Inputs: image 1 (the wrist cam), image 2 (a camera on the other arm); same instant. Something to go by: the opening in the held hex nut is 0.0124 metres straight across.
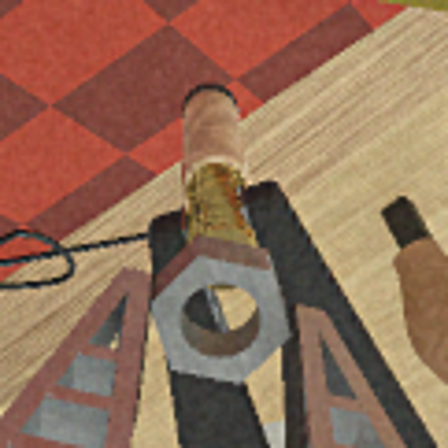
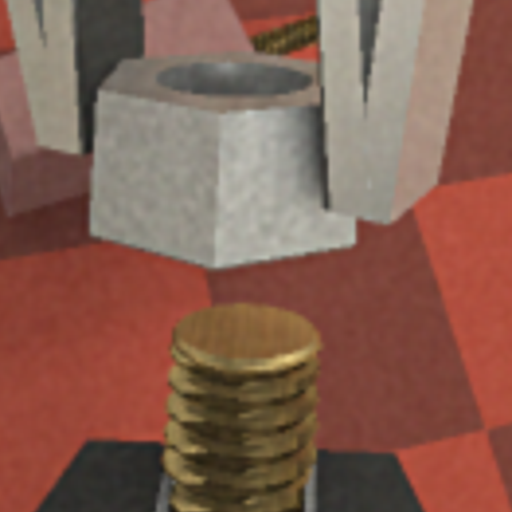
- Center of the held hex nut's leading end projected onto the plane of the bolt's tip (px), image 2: [220, 343]
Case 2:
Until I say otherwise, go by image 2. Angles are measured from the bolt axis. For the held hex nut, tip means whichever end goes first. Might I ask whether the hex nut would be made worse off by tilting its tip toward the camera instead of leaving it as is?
No
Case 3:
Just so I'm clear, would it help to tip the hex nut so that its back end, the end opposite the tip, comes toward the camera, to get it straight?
No
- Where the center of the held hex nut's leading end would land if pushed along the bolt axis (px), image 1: [217, 278]
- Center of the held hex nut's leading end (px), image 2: [228, 218]
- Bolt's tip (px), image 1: [222, 259]
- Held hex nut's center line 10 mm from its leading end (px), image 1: [220, 320]
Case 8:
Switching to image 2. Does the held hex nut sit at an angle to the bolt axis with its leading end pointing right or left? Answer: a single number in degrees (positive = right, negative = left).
+1
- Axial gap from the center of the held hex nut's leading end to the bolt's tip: 8.8 mm
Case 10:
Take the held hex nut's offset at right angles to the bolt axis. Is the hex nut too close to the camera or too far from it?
Too close
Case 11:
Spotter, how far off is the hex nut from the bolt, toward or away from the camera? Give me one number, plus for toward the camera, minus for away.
+2.8 mm
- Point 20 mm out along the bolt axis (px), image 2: [262, 59]
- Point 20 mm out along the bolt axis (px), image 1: [226, 301]
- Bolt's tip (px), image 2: [246, 330]
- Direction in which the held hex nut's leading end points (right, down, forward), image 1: [-0.04, -0.21, 0.98]
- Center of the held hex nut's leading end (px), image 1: [219, 296]
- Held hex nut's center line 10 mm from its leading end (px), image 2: [234, 81]
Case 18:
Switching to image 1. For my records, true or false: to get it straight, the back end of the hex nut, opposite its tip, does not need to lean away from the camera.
True
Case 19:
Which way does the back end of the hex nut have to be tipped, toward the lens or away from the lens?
Toward the lens
